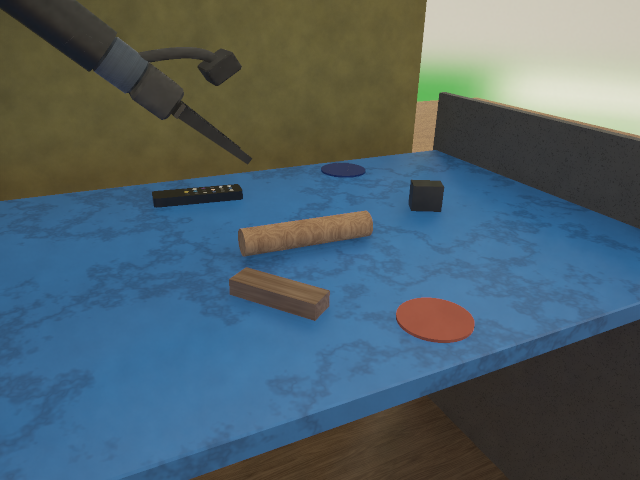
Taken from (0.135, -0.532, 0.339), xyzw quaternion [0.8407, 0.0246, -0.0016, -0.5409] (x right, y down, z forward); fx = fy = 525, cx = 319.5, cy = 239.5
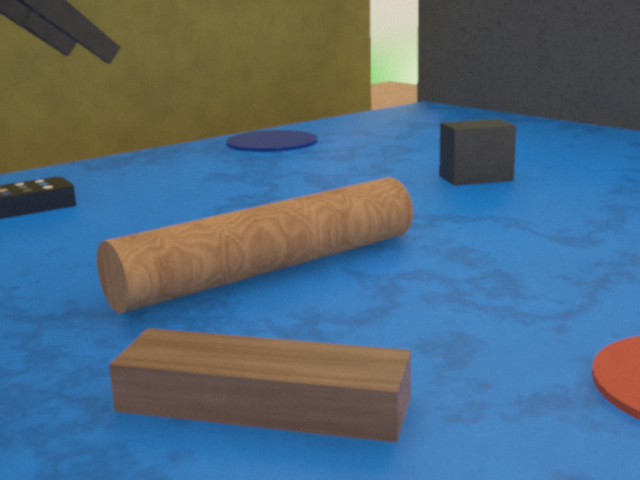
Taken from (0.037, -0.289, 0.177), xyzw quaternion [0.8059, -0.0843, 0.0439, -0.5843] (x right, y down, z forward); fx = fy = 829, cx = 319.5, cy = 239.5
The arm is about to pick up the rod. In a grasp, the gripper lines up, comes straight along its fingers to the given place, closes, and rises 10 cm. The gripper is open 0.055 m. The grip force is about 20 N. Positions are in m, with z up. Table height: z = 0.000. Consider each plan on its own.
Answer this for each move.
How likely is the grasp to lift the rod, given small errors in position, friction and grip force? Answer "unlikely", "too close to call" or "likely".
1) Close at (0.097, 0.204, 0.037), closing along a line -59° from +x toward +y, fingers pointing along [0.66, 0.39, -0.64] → too close to call
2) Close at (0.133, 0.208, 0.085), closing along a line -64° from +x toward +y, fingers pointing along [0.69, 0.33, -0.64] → unlikely
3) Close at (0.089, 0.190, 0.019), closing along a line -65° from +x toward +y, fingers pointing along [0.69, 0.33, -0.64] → likely
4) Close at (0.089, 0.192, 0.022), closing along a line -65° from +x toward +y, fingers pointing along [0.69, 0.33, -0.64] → likely
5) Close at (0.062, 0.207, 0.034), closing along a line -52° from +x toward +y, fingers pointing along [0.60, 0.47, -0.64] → unlikely
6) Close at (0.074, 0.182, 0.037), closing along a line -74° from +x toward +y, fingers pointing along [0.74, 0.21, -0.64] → unlikely
